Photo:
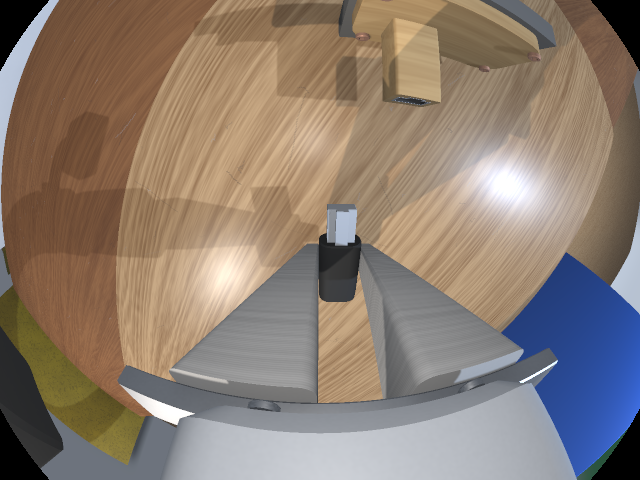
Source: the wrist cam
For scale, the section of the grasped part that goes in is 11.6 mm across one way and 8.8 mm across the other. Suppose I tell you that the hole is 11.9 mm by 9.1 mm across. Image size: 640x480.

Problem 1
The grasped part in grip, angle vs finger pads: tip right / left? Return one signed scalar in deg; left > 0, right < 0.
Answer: 0
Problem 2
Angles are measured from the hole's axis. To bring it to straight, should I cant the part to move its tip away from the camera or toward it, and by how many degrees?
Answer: Tip away from the camera, 5°
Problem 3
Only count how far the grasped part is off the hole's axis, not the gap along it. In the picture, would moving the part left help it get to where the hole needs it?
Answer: No
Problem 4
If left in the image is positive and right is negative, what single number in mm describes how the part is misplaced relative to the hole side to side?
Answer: +25.3 mm
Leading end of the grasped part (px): (341, 206)
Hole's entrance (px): (410, 101)
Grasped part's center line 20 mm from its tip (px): (339, 248)
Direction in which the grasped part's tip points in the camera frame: [0.00, -0.87, -0.50]
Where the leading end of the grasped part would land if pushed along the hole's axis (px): (343, 94)
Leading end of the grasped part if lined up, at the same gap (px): (403, 208)
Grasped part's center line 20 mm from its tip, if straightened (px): (340, 250)
